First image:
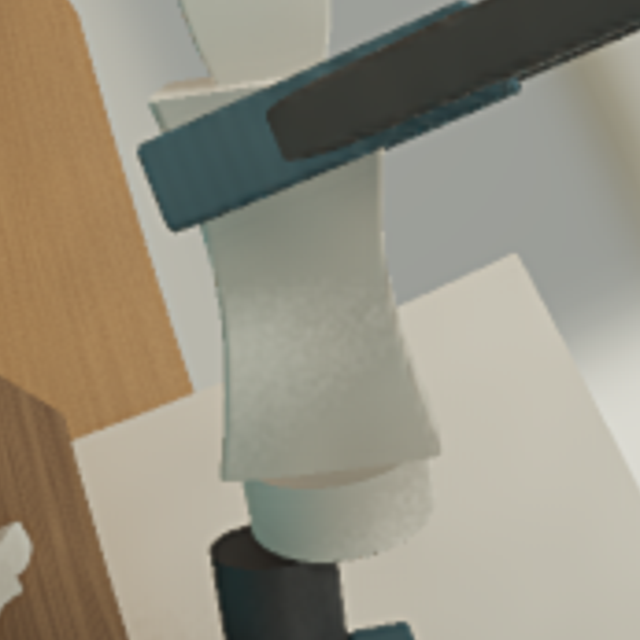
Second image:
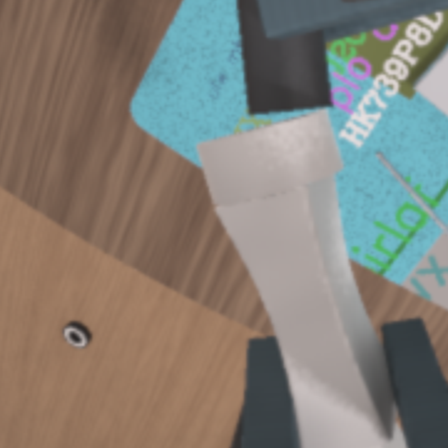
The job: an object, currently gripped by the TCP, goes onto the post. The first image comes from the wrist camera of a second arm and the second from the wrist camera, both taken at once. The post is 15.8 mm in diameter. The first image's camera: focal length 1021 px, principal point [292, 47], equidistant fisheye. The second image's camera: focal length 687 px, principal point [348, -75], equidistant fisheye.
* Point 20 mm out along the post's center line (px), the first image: [251, 395]
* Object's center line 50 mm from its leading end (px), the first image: [281, 133]
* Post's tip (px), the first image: [272, 543]
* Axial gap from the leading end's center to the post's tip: 2.1 mm
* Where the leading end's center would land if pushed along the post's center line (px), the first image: [344, 526]
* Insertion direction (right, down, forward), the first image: [0.12, 0.99, -0.07]
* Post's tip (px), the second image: [290, 111]
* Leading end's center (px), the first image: [342, 512]
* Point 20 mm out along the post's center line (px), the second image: [303, 216]
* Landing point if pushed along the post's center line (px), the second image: [259, 114]
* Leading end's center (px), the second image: [261, 126]
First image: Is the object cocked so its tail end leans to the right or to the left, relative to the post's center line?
Left
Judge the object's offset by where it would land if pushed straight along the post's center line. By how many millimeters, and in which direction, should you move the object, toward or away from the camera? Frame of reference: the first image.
2.5 mm toward the camera
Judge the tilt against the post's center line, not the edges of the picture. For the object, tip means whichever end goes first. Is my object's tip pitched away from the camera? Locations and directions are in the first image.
Yes.
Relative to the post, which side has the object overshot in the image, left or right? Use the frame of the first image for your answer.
Right
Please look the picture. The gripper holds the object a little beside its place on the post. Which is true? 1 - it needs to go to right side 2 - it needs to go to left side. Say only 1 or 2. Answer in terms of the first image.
2
